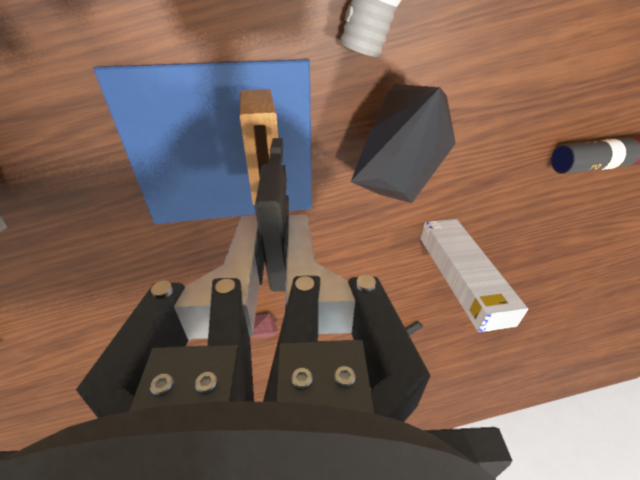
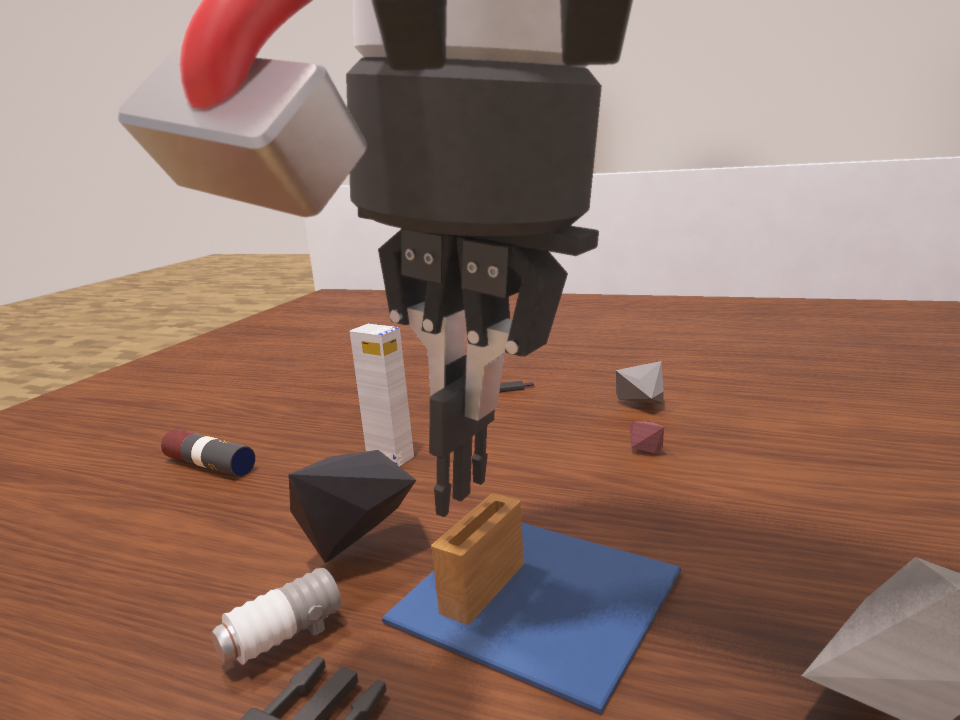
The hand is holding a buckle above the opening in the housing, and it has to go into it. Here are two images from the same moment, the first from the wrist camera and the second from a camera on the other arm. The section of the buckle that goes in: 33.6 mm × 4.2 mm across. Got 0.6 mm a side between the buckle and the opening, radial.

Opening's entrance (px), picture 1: (263, 163)
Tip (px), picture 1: (281, 171)
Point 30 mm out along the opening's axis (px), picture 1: (267, 200)
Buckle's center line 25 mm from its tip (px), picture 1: (278, 205)
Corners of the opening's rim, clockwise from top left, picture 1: (252, 125), (265, 124), (272, 195), (261, 196)
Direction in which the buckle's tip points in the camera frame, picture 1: [-0.05, -0.65, 0.76]
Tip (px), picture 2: (461, 497)
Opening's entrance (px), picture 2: (478, 522)
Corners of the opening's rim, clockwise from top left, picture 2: (447, 542), (495, 500), (506, 503), (458, 546)
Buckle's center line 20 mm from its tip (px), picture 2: (462, 453)
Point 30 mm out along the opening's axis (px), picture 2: (472, 453)
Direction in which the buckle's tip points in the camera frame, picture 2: [-0.04, 0.93, 0.38]
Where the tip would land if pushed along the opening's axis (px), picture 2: (463, 518)
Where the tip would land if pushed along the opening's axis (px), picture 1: (279, 161)
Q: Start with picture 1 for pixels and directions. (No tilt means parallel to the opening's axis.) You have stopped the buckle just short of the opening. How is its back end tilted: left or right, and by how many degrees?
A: Left, 7°
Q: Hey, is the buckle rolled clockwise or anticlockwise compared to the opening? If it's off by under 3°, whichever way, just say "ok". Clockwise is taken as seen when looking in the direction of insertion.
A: ok
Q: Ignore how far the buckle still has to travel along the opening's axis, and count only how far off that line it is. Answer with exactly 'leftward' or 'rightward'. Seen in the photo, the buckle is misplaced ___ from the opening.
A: rightward
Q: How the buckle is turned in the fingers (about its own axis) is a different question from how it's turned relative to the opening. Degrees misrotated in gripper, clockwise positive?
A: -2°
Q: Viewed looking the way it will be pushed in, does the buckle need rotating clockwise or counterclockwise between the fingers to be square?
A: clockwise
